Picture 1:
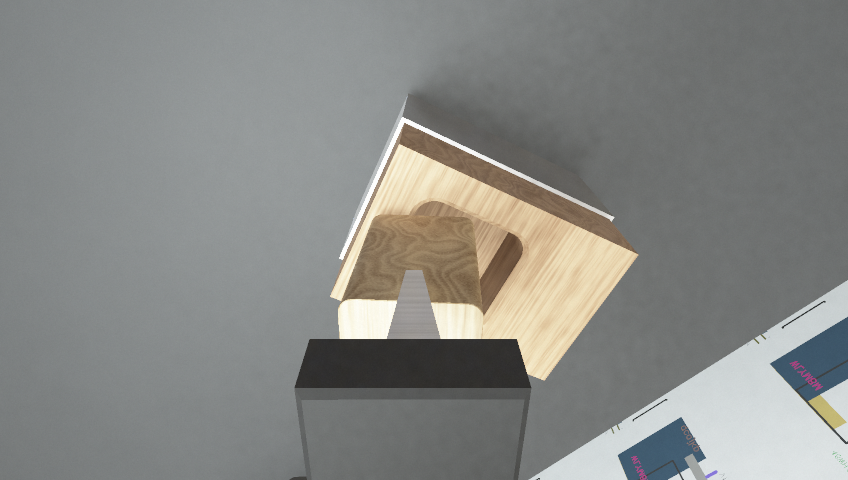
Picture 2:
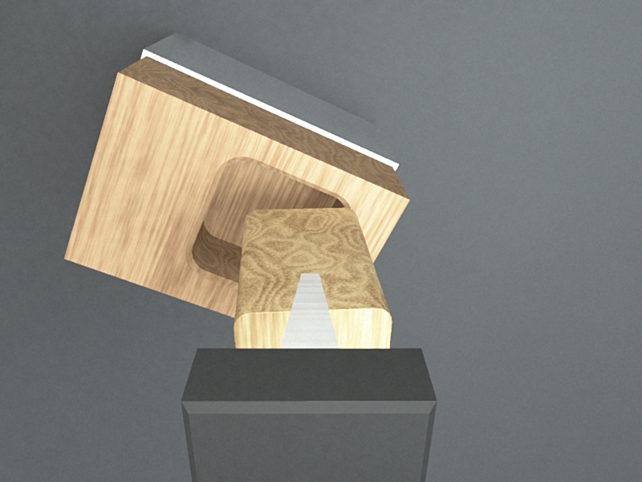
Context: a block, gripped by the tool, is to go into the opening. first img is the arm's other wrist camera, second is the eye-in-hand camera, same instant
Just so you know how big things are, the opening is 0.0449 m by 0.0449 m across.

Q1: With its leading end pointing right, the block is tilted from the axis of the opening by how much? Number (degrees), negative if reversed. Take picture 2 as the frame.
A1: -2.2
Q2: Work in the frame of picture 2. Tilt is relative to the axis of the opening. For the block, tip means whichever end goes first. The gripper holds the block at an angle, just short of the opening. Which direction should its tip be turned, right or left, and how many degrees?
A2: Right, 2.2 degrees
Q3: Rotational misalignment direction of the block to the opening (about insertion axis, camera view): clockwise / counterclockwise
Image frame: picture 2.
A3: counterclockwise
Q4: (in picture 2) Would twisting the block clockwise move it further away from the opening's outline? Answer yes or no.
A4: No
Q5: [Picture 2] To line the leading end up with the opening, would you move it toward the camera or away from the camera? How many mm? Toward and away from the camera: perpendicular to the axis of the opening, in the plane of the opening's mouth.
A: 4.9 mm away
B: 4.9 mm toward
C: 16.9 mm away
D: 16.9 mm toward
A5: B
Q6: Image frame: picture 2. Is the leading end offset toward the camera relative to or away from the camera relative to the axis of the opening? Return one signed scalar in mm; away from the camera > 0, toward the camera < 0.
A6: 4.9
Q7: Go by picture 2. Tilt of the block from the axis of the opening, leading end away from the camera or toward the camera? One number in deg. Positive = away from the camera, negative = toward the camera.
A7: -0.7
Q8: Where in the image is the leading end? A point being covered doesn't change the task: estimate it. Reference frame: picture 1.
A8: (421, 261)
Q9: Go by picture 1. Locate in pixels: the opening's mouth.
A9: (451, 268)
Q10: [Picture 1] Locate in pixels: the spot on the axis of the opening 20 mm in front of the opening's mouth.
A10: (453, 296)
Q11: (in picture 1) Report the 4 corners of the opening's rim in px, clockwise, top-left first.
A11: (424, 196), (531, 244), (476, 331), (376, 291)
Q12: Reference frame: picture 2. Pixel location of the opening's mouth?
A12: (268, 237)
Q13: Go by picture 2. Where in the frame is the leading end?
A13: (301, 258)
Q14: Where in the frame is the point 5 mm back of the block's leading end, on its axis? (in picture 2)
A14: (302, 265)
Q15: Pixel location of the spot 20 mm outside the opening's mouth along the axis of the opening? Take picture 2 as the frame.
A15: (265, 266)
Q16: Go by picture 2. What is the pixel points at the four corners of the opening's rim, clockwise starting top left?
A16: (230, 154), (354, 207), (300, 308), (184, 266)
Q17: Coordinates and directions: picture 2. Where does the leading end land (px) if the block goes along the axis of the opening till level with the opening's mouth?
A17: (301, 251)
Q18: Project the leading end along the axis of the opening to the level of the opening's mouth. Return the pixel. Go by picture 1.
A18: (422, 255)
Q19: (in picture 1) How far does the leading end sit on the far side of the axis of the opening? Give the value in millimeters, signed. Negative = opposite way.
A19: -6.0
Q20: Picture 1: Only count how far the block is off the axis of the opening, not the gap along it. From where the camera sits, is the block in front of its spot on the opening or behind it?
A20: in front
